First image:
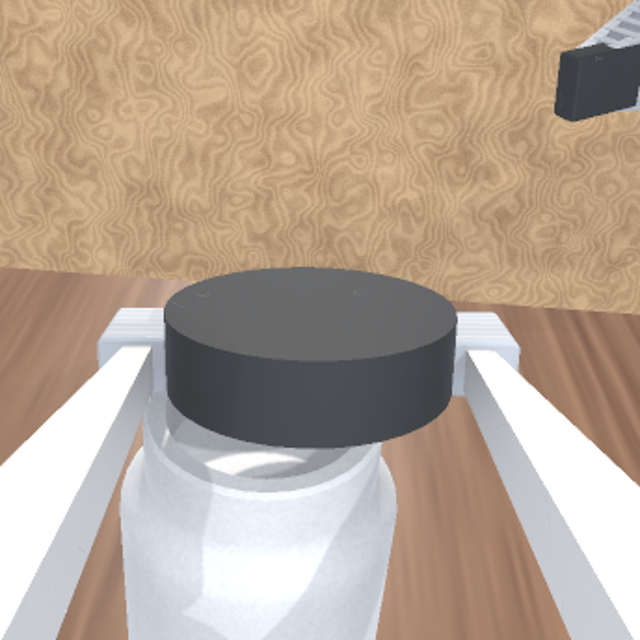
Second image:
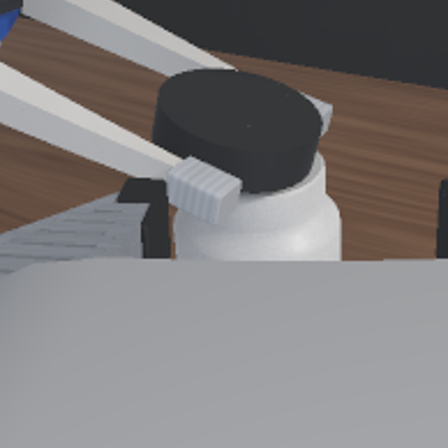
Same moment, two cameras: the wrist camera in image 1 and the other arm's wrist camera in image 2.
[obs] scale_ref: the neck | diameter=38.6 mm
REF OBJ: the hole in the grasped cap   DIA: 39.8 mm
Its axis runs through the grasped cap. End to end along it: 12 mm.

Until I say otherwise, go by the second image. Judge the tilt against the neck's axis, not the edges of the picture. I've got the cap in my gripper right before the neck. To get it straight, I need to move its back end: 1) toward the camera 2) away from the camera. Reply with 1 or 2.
2
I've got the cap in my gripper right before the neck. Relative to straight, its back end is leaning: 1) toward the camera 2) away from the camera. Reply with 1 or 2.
1
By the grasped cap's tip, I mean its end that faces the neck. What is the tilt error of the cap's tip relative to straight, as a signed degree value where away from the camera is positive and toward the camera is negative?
+5°
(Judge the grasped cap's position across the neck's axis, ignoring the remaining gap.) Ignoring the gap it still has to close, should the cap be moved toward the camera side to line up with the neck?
No
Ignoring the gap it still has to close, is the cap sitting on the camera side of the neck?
Yes
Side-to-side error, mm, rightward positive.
-6 mm
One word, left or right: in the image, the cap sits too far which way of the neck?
left
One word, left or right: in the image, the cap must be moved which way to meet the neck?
right
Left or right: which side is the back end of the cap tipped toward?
Right
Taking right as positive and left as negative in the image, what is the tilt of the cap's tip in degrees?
-13°
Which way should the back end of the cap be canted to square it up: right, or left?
It should be canted left.
